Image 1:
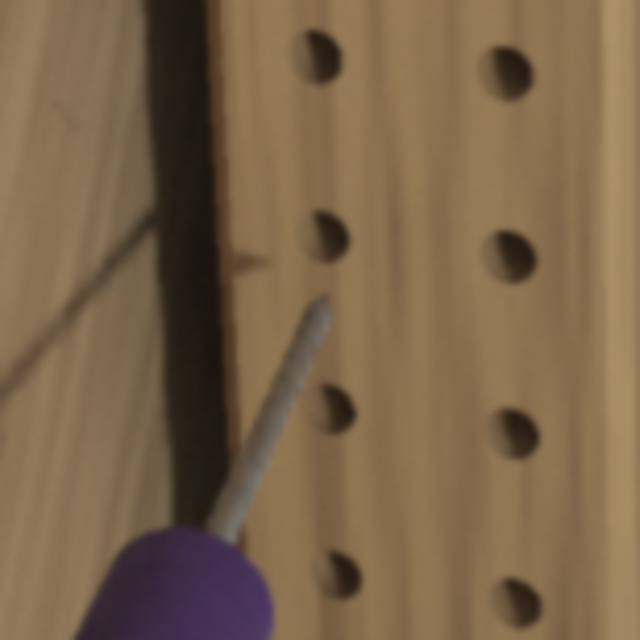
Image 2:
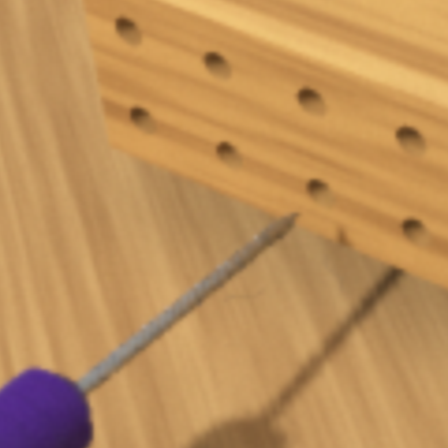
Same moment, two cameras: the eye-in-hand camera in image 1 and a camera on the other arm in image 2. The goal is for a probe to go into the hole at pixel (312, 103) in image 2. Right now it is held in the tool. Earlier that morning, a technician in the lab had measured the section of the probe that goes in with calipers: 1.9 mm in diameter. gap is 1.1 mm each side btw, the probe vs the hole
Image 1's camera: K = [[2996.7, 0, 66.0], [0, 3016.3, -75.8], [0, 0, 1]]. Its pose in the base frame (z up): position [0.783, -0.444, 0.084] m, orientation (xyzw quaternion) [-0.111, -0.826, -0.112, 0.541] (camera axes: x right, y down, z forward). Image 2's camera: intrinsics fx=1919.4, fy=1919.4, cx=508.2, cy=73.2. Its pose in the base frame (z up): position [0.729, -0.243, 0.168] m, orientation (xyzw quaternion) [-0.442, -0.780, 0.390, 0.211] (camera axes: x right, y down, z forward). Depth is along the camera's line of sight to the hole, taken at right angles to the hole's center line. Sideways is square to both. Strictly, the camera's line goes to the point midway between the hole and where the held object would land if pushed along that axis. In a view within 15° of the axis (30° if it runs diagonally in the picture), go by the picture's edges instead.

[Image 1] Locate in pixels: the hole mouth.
(508, 257)
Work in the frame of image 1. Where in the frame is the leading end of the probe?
(326, 294)
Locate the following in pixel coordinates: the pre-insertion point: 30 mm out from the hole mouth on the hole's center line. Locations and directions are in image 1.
(382, 451)
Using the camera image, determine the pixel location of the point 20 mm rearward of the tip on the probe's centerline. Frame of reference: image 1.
(267, 428)
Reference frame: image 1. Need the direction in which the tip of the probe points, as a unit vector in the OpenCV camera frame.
[0.27, -0.32, 0.91]
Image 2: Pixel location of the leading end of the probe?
(298, 212)
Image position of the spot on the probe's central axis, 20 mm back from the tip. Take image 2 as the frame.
(190, 300)
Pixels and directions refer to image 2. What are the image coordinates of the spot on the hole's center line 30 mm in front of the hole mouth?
(143, 255)
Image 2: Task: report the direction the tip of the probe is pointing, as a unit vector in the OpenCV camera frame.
[0.51, -0.43, 0.75]
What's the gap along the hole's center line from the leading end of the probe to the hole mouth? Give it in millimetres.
6 mm
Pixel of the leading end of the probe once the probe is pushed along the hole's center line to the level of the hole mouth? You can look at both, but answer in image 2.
(329, 182)
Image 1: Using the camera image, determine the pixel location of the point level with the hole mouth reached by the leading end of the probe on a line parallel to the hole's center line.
(353, 259)
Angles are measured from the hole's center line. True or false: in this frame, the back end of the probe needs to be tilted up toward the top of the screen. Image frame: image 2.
False
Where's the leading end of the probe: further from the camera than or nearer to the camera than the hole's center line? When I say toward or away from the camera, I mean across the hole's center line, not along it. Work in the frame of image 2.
Further
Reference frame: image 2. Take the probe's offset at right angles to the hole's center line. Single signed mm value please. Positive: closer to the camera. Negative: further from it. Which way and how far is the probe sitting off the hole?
-8
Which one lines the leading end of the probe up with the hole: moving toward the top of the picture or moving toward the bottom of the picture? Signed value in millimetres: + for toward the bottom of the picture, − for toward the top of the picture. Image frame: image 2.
-8
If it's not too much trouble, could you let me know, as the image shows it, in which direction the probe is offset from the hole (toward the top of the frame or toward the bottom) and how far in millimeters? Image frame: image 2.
Toward the bottom of the frame, 8 mm
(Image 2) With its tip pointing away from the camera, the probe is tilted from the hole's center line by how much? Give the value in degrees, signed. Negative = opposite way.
6.0
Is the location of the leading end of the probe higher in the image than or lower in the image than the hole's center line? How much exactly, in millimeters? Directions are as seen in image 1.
2 mm lower
